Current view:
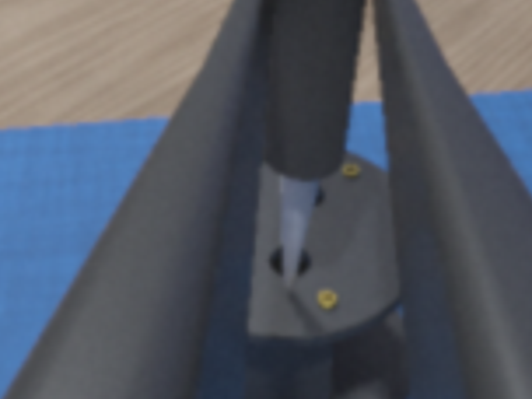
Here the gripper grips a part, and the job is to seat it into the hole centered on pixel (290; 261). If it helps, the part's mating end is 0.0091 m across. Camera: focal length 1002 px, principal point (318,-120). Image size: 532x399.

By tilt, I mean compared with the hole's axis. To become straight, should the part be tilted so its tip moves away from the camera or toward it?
It should be tilted so its tip moves toward the camera.
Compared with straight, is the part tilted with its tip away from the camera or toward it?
It's tilted with its tip away from the camera.
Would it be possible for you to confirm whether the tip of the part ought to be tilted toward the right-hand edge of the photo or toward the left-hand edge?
It ought to be tilted toward the right-hand edge.
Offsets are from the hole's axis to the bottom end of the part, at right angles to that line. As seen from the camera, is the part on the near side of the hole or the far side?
near
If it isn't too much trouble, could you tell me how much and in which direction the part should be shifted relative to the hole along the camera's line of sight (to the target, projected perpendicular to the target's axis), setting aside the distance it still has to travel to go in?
8.0 mm away from the camera
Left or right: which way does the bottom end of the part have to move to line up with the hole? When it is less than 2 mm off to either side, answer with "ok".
ok
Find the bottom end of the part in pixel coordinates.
(288,283)
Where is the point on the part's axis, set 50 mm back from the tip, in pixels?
(308,105)
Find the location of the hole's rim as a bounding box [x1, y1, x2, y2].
[268, 245, 311, 277]
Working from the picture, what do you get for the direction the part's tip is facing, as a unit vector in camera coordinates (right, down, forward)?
[-0.09, 0.86, 0.50]
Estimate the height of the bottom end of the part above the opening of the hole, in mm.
1.6 mm
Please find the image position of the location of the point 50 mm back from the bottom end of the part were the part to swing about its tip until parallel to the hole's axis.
(295,83)
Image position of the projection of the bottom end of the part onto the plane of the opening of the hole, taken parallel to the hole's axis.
(288,289)
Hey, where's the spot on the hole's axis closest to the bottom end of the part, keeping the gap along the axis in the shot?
(290,255)
